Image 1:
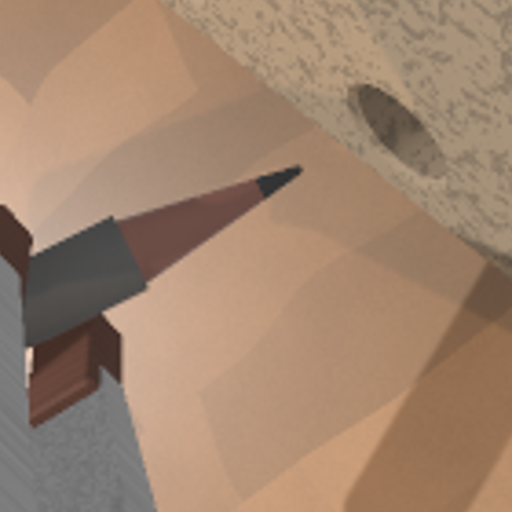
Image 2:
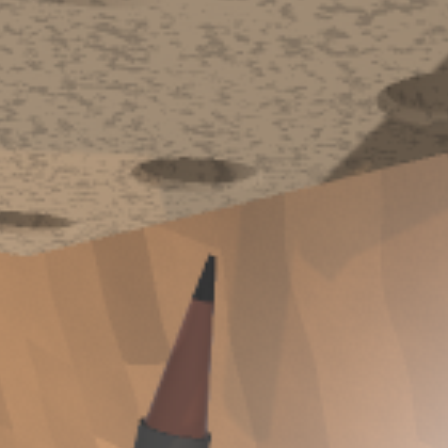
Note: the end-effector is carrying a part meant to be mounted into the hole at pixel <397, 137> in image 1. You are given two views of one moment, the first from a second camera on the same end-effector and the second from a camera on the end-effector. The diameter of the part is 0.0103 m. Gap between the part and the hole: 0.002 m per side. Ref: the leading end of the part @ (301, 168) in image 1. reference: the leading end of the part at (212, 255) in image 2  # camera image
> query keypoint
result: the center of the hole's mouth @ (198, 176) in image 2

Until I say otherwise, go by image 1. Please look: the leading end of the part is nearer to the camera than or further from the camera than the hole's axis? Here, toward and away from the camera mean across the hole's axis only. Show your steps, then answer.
Image 1: leading end at (301, 168), hole at (397, 137)
Image 2: leading end at (212, 255), hole at (198, 176)
Let g be the gap along the axis, d the offset away from image 1's camera, and s the offset downward in image 1
s ≈ -5.2 mm
In image 1 it looks 11.2 mm out along the axis: 0.93 g + 0.38 d + 0.01 s = 11.2
In image 2 it looks 2.1 mm across the axis (right is positive): 0.5 d + 0.87 s = 2.1
Solving: g = 6.7 mm, d = 13.2 mm
So: further
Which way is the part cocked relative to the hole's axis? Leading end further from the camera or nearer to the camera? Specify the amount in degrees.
nearer, 8°
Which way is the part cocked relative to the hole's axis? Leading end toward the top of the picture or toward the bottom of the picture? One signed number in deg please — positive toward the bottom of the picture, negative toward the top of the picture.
17
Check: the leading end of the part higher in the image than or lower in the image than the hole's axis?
higher
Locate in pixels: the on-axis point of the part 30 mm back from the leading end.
(86, 274)
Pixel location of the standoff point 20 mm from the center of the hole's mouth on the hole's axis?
(275, 251)
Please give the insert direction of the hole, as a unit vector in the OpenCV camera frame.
[0.72, -0.67, 0.17]
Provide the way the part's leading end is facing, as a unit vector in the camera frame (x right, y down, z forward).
[0.90, -0.44, 0.03]
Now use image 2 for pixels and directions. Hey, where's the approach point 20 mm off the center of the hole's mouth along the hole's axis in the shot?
(194, 343)
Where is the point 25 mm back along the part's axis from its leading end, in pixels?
(174, 435)
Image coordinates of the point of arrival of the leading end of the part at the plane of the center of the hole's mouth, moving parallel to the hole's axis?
(213, 204)
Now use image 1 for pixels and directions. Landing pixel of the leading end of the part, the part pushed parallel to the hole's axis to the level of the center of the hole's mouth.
(338, 133)
